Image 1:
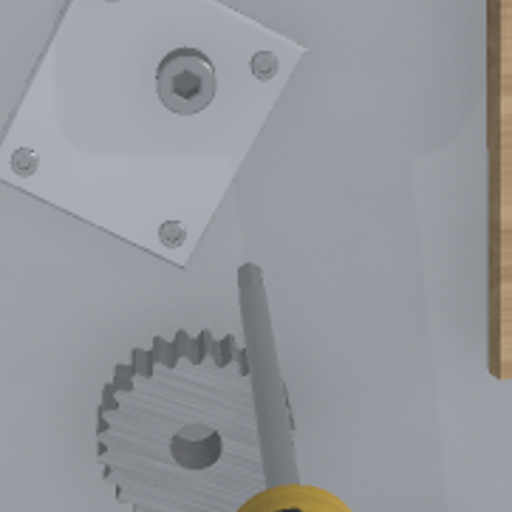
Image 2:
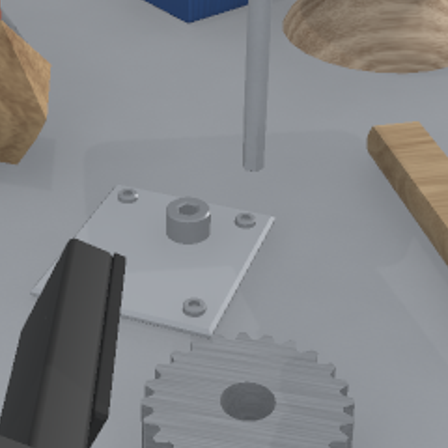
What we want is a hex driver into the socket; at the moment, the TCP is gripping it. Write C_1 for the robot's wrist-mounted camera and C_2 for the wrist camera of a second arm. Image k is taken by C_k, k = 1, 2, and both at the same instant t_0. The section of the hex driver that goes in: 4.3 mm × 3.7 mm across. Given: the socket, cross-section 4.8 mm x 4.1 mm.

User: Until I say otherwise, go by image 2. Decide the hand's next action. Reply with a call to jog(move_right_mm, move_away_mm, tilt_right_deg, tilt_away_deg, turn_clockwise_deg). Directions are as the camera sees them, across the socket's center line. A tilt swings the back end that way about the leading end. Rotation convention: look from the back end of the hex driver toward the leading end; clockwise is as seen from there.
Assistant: jog(-13.0, 21.9, 0, 0, 0)
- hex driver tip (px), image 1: x=248, y=273
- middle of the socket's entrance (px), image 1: x=186, y=86
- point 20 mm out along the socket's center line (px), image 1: x=190, y=120
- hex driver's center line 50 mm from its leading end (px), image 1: x=271, y=411
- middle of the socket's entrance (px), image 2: x=188, y=208
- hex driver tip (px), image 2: x=252, y=167
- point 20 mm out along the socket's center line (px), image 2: x=188, y=128
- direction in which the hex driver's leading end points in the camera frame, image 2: [-0.01, 0.86, 0.52]
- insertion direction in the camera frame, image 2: [-0.01, 0.86, 0.51]
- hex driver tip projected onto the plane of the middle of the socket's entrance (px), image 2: x=248, y=269
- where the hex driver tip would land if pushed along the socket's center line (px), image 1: x=240, y=222
